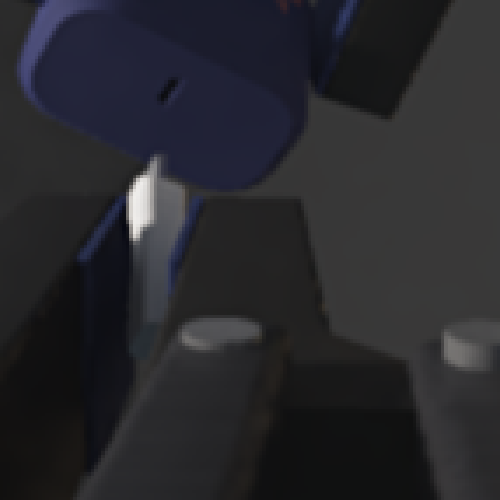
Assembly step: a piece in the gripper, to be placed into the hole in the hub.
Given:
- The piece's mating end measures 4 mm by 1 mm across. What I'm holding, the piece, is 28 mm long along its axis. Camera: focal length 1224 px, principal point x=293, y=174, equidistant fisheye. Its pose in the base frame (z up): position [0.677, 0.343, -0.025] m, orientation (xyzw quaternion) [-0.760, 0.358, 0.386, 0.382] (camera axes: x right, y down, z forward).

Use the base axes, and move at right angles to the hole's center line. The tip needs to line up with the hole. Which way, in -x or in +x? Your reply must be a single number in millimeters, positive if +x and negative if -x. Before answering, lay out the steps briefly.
Move right ≈ -0.3 mm, along [0.22, -0.24, -0.95]
Move away from the camera ≈ -4.0 mm, along [-0.92, 0.28, -0.28]
x: -0.3 × 0.22 + -4.0 × -0.92 = 3.6 mm
=> +3.6
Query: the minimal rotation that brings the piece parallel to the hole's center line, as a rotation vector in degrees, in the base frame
[-7, 1, -7]
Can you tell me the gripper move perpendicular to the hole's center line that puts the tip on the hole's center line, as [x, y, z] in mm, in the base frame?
[3.6, -1.0, 1.4]
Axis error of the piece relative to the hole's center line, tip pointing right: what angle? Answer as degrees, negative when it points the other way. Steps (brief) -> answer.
Tip at x=155, y=165
20 mm back along its center line: x=158, y=287
If it were straight, that would be at x=128, y=293
The difference has a component of 28.2 px right
At about 9.94 px/mm, that's 28.2 / 9.94 = 2.8 mm
Its back end leans asin(2.8 / 20) = 8° that way, so its tip points left
=> -8
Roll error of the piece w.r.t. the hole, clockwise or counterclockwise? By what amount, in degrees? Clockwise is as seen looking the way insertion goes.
Can't tell exactly from this view: probably between 23 degrees clockwise and 8 degrees counterclockwise. I'd look again from closer, or from another side.
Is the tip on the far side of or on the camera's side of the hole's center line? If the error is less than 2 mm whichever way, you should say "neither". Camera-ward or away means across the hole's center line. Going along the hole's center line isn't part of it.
far side
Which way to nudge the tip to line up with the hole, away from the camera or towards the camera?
towards
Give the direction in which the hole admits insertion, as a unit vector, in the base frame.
[0.33, 0.93, -0.16]
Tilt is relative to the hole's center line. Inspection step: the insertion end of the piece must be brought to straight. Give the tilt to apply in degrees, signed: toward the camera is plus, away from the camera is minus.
5°
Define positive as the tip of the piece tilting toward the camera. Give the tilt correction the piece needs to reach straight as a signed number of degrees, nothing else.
5
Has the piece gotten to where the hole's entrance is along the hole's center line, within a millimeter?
no
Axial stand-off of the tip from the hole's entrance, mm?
8.8 mm
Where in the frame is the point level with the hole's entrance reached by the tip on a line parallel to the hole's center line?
x=165, y=117
